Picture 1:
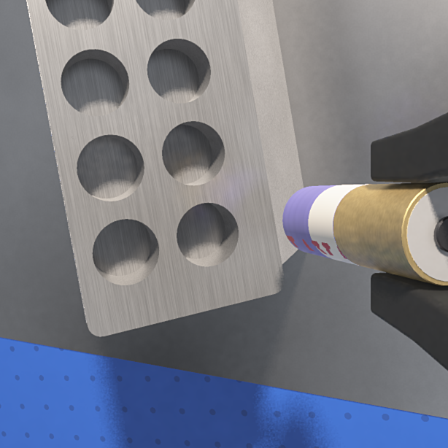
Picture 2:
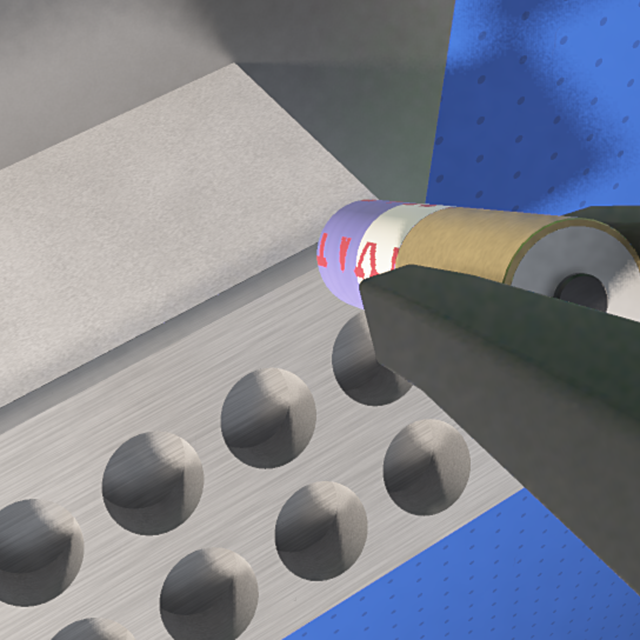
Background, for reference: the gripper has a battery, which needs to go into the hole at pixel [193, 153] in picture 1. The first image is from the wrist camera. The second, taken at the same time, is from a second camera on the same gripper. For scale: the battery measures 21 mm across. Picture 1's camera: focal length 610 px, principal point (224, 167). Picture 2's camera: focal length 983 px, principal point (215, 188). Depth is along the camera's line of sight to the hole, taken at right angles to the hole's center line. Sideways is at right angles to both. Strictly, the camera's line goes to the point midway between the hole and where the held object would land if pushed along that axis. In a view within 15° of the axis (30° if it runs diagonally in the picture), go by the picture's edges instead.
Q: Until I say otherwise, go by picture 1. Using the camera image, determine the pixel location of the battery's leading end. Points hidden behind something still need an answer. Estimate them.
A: (313, 219)

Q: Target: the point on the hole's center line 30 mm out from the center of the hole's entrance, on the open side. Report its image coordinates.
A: (216, 150)

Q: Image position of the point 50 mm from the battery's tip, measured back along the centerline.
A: (397, 228)

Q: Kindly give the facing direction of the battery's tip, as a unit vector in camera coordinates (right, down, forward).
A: [-0.25, 0.04, 0.97]

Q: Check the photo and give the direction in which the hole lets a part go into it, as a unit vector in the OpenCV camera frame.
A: [-0.26, 0.00, 0.96]

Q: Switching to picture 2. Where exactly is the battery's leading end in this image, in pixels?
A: (367, 253)

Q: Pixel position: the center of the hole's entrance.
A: (269, 418)

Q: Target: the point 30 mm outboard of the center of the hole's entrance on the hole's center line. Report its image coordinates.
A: (318, 453)

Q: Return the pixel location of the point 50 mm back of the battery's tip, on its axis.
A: (497, 283)

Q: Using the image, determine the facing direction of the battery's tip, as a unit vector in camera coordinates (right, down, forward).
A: [-0.22, -0.02, 0.97]

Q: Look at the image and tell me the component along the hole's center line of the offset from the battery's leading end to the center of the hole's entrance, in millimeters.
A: 25.9 mm

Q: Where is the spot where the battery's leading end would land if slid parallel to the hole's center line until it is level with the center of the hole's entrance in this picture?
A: (319, 246)

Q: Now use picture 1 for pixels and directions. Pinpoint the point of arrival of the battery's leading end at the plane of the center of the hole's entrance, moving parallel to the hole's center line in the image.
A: (284, 213)

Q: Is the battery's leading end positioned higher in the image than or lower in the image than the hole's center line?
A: Lower

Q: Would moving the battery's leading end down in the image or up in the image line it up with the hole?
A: Up

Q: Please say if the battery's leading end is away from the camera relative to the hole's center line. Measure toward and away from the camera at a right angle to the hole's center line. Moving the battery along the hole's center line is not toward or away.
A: Yes

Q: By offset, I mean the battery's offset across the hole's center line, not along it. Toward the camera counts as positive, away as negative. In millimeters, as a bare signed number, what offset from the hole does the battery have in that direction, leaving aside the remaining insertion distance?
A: -34.4

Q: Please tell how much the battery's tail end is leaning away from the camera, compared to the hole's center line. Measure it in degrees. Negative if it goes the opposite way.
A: -1
